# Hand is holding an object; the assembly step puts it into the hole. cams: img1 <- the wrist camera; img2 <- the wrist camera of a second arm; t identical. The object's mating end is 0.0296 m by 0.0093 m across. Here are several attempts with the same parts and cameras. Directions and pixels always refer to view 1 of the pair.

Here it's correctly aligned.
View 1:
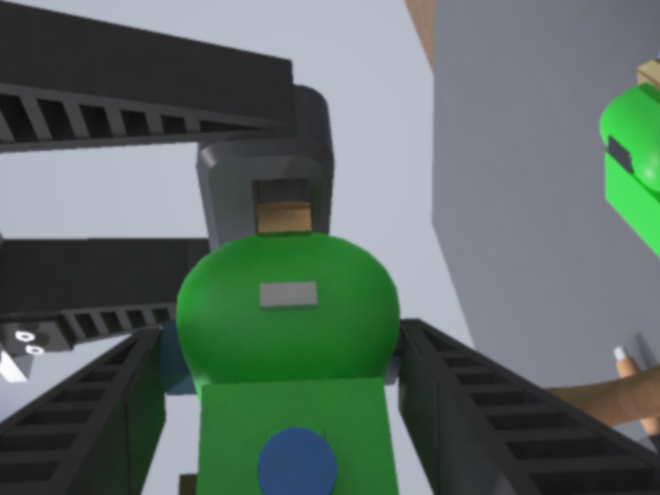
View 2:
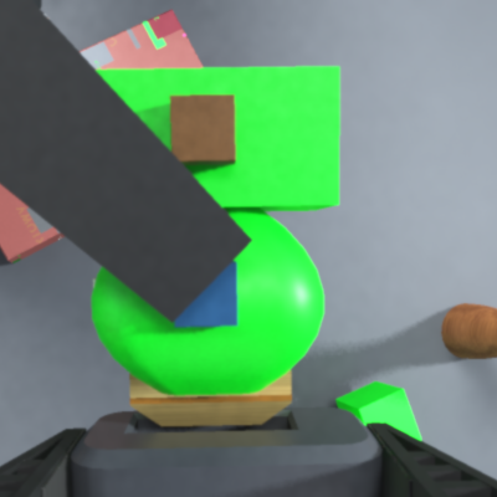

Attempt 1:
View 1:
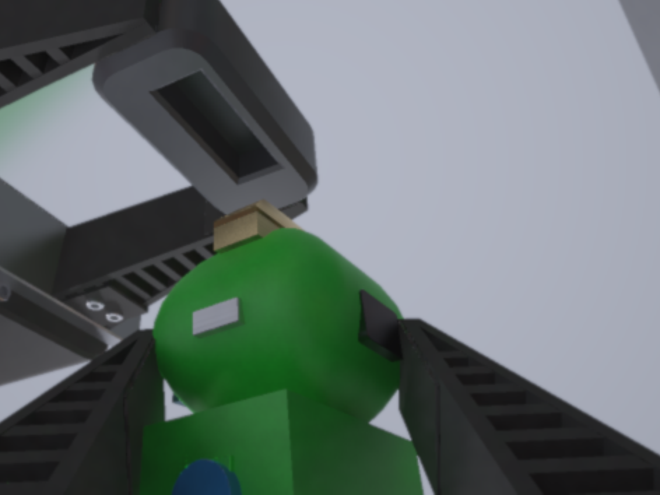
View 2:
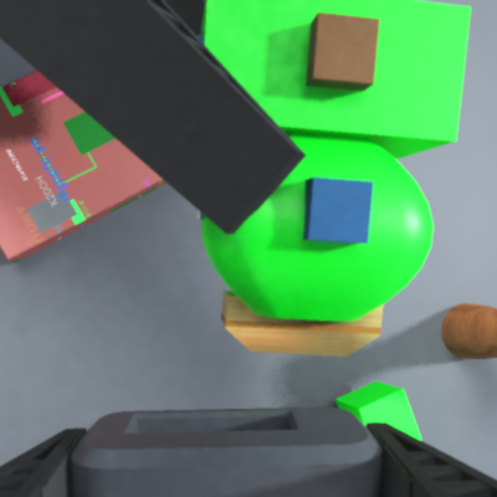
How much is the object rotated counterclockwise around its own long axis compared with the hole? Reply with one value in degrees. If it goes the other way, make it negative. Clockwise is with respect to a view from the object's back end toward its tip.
5
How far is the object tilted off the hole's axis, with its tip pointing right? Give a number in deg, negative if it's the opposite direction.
-2
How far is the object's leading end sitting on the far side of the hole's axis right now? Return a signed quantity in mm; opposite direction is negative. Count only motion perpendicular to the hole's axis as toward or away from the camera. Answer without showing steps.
13.0
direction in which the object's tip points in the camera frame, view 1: [-0.07, -0.80, 0.59]

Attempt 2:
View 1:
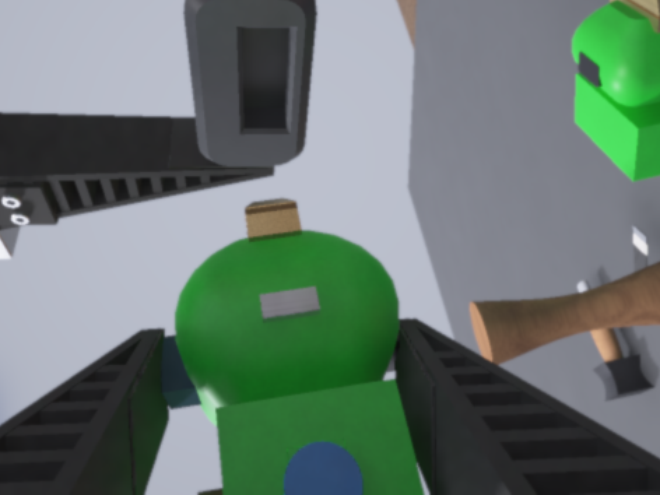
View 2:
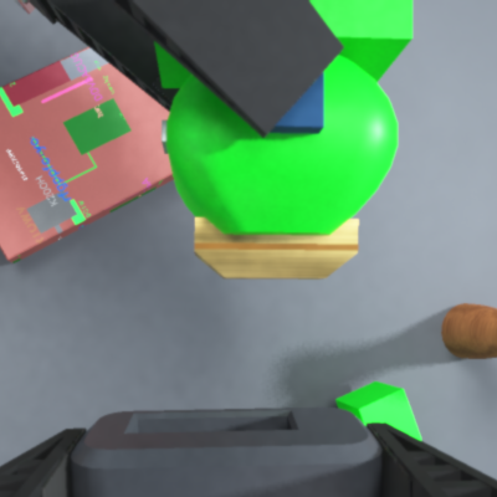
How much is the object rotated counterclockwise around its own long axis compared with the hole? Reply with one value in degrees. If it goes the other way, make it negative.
2
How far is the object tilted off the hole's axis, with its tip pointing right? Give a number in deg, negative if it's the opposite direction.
-7
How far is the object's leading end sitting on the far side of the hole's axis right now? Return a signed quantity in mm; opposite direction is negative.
12.1
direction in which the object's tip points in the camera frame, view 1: [-0.16, -0.79, 0.59]

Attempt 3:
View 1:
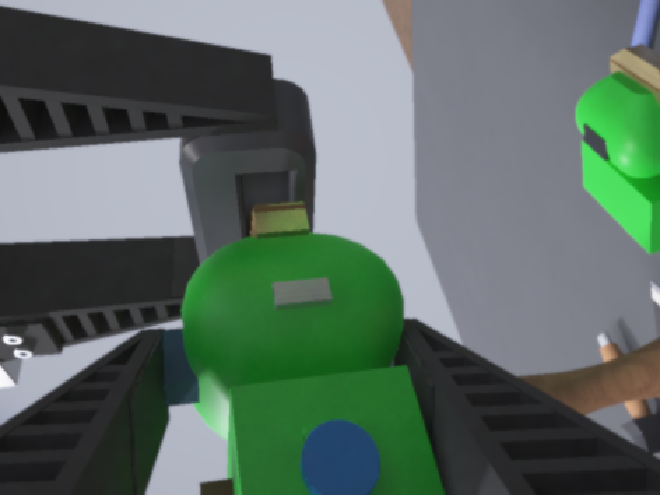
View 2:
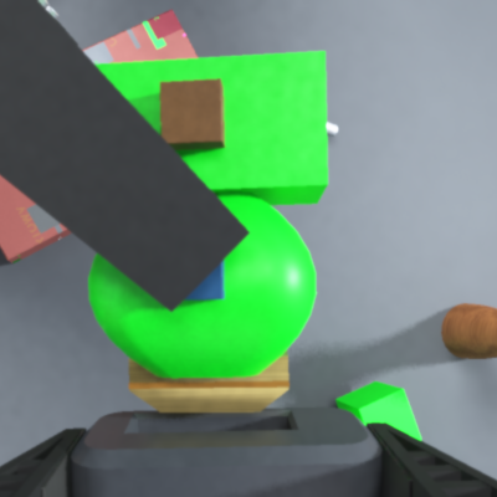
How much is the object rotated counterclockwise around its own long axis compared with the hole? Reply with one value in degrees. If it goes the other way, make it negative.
-5
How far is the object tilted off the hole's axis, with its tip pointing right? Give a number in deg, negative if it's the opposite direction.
-4
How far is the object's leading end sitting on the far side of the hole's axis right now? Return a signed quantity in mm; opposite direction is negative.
0.0
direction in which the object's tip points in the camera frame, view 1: [-0.16, -0.74, 0.65]
